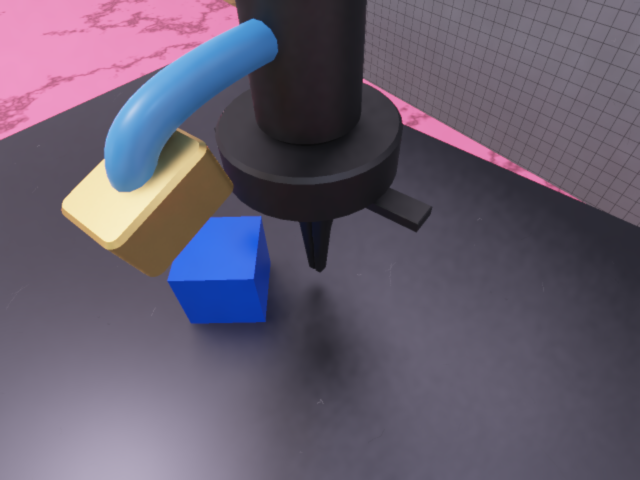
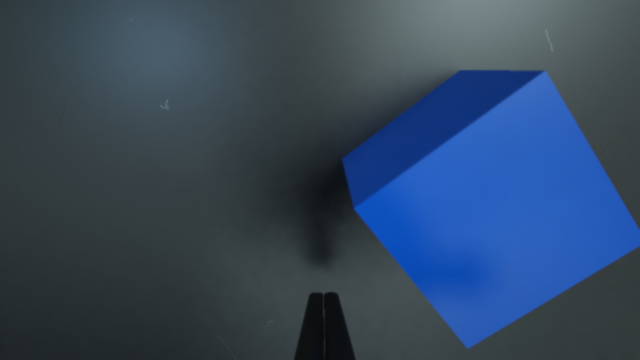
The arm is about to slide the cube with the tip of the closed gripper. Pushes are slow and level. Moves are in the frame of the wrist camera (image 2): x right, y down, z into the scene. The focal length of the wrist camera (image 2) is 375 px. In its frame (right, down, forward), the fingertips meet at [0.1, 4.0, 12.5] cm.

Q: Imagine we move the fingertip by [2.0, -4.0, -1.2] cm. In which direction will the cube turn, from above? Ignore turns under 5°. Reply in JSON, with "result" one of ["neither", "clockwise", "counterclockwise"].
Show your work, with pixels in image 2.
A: The push goes from [323, 299] to [388, 181].
In image 2, it goes mostly up.
The center of mass is at [463, 192]. Projected to the push's height, it's at [450, 180].
The push's line passes left of the center of mass.
Pushing up, left of the center of mass, turns it clockwise.
Answer: {"result": "clockwise"}
